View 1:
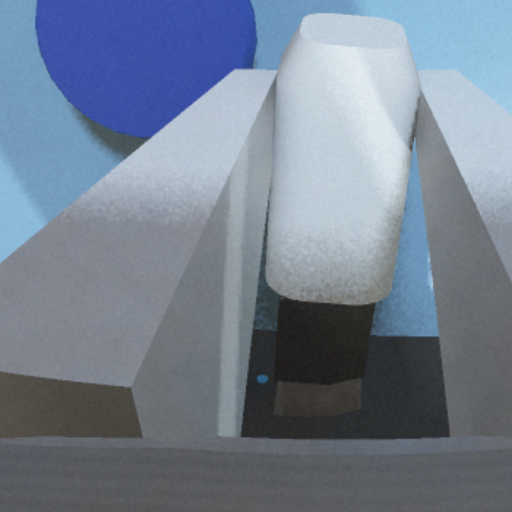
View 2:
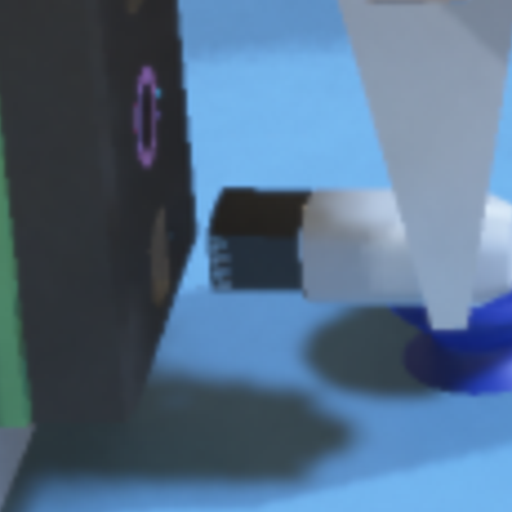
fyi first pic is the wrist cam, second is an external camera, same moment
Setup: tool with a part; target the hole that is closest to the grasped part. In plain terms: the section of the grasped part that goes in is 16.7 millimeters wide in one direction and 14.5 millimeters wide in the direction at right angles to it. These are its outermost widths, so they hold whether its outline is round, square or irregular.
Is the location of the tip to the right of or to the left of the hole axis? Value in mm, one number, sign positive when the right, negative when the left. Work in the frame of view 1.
0.1
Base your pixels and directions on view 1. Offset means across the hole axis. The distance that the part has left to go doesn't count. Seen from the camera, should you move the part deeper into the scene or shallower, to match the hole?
Deeper
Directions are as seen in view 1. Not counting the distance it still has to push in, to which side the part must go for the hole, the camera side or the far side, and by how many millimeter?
To the far side, 3.4 mm.
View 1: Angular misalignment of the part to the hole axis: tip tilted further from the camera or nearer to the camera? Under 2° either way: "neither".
neither
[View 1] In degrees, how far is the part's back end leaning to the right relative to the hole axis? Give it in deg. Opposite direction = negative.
3
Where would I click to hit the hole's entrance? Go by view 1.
(319, 383)
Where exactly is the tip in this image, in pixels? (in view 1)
(320, 351)
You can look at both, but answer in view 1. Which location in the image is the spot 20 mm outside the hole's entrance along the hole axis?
(321, 300)
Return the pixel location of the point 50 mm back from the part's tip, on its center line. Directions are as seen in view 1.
(348, 80)
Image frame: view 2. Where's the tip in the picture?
(216, 244)
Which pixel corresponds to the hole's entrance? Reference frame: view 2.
(159, 260)
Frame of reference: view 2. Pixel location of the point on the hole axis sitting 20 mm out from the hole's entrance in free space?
(263, 259)
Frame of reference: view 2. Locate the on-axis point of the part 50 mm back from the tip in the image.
(475, 248)
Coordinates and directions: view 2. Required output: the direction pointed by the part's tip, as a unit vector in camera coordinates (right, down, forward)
[-1.00, 0.00, 0.09]
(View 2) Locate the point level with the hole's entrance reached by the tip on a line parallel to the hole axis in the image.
(158, 245)
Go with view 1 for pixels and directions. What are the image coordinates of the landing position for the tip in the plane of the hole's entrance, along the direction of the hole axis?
(319, 396)
